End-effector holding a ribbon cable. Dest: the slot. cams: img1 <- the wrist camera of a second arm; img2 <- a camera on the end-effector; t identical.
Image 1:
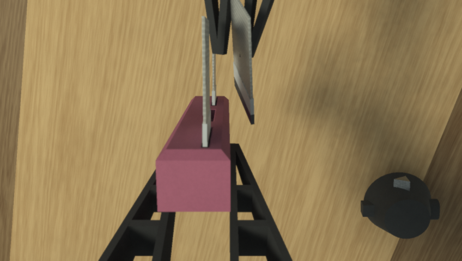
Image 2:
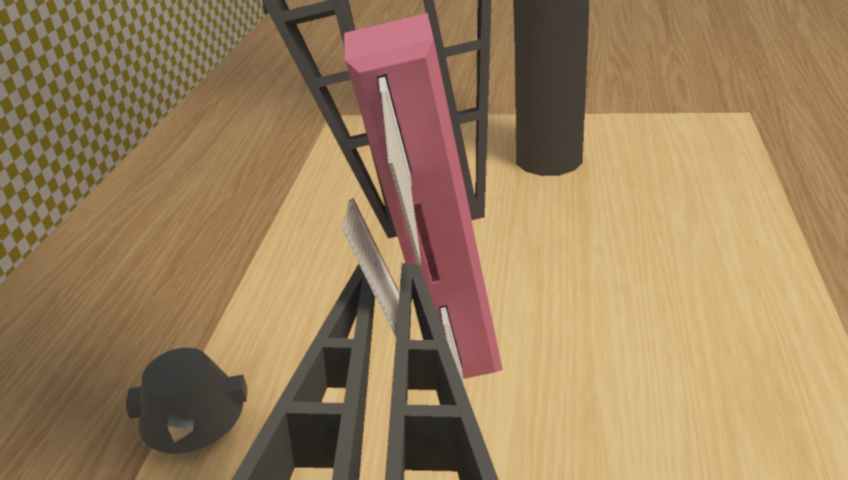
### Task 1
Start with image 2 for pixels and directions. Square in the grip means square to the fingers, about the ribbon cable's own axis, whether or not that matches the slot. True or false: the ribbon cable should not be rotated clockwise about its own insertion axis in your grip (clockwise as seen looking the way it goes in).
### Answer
False

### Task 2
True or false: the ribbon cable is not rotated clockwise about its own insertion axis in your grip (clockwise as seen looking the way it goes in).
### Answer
True

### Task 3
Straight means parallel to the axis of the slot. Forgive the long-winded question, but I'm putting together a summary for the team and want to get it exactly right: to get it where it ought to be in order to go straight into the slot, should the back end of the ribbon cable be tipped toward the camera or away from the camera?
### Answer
Away

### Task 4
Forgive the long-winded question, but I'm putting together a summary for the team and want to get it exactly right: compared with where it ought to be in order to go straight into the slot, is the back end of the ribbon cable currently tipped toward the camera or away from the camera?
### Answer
Toward

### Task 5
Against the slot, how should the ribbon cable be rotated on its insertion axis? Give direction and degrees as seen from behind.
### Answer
Clockwise 11°

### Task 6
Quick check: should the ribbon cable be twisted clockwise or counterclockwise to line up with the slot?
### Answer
clockwise

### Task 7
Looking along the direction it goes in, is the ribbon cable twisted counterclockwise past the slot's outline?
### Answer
Yes.

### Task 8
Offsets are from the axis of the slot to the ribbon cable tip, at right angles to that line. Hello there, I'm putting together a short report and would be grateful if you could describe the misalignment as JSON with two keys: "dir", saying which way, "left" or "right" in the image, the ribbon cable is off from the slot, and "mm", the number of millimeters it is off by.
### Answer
{"dir": "left", "mm": 12.6}

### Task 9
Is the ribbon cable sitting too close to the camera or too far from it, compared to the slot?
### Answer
Too close

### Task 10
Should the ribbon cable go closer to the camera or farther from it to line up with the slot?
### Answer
Farther
